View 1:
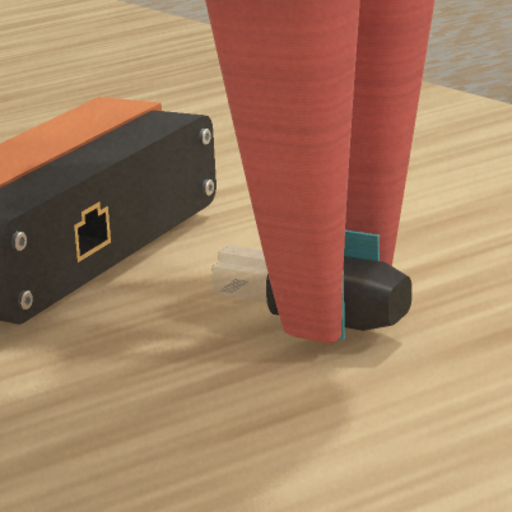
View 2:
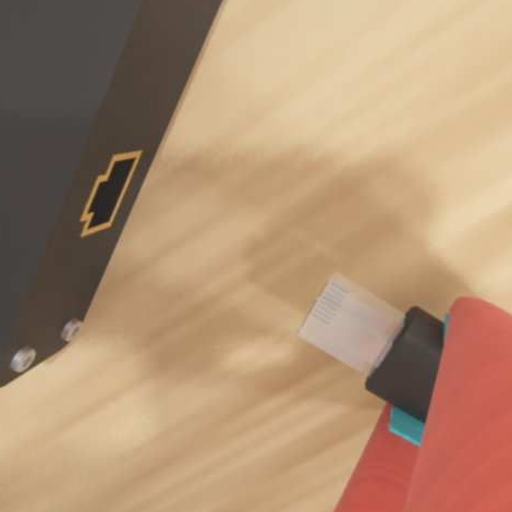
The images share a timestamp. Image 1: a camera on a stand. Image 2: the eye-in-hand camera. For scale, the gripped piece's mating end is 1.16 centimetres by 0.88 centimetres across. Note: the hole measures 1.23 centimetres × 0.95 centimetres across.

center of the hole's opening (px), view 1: (92, 233)
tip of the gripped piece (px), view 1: (224, 270)
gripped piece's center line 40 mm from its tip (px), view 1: (389, 298)
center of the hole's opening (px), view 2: (111, 192)
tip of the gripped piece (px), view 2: (315, 302)
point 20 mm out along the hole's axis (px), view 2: (226, 259)
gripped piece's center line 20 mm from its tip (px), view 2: (411, 360)
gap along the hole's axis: 35.8 mm
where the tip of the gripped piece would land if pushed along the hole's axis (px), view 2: (123, 189)
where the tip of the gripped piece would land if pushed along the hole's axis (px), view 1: (94, 249)

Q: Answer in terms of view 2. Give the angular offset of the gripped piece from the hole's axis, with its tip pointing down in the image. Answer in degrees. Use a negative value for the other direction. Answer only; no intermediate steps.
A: -1

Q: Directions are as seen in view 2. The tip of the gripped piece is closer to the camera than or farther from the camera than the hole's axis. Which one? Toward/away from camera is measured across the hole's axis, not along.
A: farther

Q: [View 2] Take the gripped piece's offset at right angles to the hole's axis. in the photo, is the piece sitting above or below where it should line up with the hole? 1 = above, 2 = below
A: 1

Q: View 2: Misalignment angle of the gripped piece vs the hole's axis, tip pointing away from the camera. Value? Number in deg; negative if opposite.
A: 0

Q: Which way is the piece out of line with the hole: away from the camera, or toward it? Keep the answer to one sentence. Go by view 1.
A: It is out of line away from the camera.
